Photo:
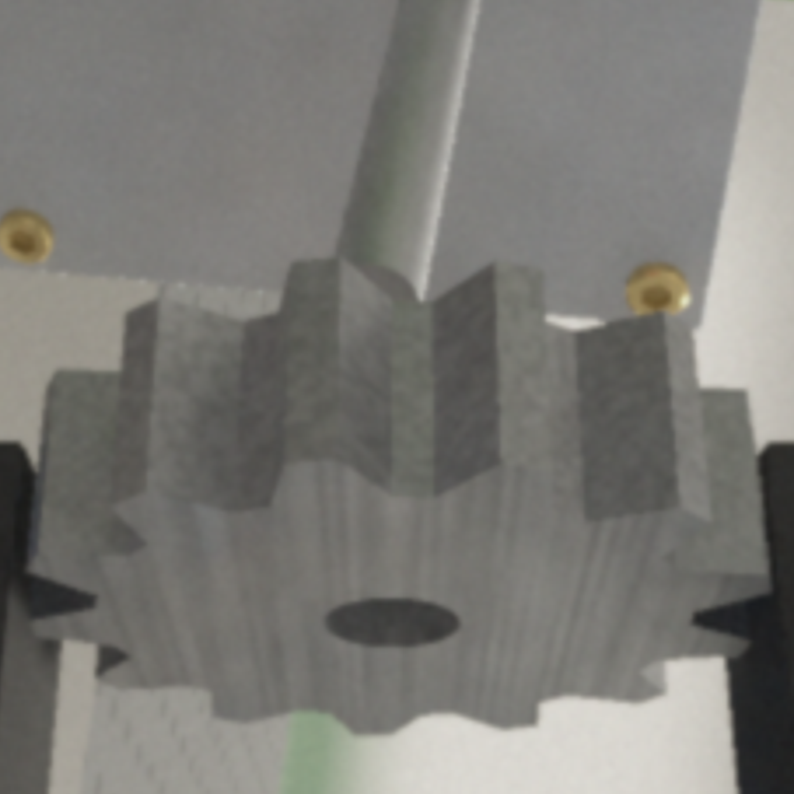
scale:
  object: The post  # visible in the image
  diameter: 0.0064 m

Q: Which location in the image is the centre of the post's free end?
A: (371, 303)

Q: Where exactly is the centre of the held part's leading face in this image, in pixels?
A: (391, 449)

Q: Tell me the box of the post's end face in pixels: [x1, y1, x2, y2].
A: [323, 263, 420, 341]

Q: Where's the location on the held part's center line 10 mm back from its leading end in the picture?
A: (391, 610)

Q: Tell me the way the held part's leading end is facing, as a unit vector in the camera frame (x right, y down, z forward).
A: [0.03, -0.89, 0.45]

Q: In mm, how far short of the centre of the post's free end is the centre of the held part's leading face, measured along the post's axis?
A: 15 mm

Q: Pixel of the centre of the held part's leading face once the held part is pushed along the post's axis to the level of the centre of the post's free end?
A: (421, 293)

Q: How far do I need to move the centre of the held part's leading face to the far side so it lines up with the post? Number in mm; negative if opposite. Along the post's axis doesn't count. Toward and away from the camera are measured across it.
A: +2

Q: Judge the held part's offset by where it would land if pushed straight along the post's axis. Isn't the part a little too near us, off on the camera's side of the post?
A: Yes

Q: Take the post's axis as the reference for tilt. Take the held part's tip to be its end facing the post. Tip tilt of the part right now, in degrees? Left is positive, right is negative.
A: +10°

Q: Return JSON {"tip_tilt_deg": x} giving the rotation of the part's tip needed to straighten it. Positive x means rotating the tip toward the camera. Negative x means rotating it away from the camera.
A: {"tip_tilt_deg": -19}
